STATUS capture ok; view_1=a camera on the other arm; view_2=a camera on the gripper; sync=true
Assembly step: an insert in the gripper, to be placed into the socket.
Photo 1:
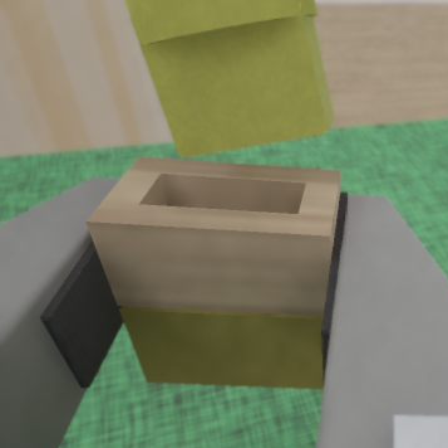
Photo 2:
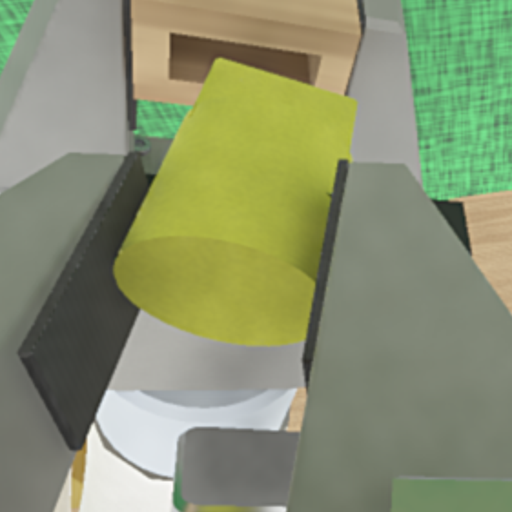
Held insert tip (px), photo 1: [260, 141]
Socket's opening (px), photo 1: [227, 193]
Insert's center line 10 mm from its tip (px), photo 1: [239, 64]
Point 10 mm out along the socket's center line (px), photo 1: [216, 127]
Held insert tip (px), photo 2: [284, 100]
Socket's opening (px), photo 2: [245, 67]
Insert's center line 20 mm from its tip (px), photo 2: [262, 174]
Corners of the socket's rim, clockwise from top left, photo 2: [169, 32], [322, 55], [311, 98], [168, 79]
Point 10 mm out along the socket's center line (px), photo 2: [247, 115]
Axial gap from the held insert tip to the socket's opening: 8 mm
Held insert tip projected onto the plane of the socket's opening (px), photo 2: [282, 64]
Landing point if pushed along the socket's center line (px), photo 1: [265, 189]
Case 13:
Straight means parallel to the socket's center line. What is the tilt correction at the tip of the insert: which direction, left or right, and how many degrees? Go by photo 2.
Left, 11°
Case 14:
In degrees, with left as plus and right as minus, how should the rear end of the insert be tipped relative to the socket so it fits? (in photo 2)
-11°
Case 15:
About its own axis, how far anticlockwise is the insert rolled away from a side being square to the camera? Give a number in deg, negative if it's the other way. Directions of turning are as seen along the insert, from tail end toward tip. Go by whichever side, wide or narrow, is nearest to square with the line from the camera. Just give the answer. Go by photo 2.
5
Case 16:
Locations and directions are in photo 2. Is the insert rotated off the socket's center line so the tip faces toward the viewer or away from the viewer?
Away
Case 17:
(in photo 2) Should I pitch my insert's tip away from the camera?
No.
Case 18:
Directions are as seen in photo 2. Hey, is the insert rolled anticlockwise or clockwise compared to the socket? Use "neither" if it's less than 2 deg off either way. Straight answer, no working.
neither
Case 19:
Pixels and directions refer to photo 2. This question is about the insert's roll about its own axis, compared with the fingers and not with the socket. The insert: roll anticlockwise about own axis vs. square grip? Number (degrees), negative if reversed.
-16
